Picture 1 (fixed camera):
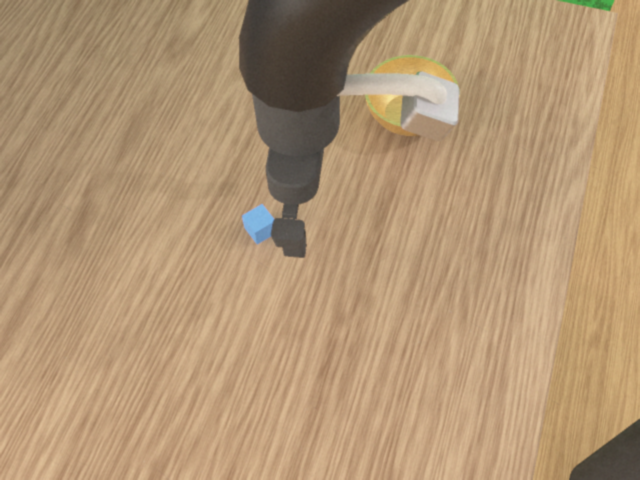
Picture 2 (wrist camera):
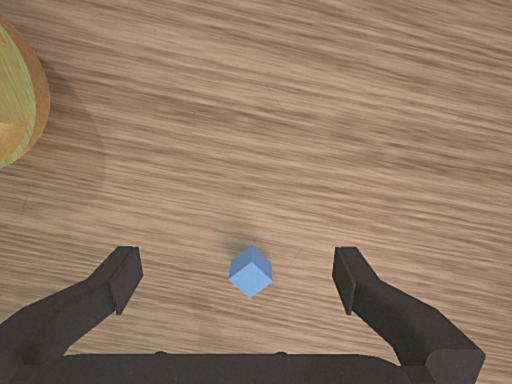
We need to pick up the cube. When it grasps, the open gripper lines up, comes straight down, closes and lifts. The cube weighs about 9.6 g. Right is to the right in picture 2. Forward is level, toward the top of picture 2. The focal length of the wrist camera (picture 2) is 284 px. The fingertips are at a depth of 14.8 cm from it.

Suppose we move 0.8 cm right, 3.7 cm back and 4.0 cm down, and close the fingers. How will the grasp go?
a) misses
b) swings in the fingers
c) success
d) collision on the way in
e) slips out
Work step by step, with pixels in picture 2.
Open fingertips: (181, 272) and (324, 272)
Their height above the table: 1.9 cm
Way in: clear.
The fingers overlap it by 0.3 cm from their tips.
Width at the pads: 3.0 cm
Once gripped, the pads press on it head-on.
Weight: about 9.6 g
Center of mass: (251, 270), 0.3 cm horizontally from the middle of where it's gripped
The pads can hold that.
Answer: c

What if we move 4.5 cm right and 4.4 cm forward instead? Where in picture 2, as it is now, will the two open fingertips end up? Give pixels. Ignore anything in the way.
(223, 181) and (438, 181)

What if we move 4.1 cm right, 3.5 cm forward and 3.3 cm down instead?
(223, 177) and (395, 177)

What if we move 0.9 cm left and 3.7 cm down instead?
(148, 226) and (304, 227)

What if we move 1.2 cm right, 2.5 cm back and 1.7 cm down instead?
(177, 279) and (341, 280)
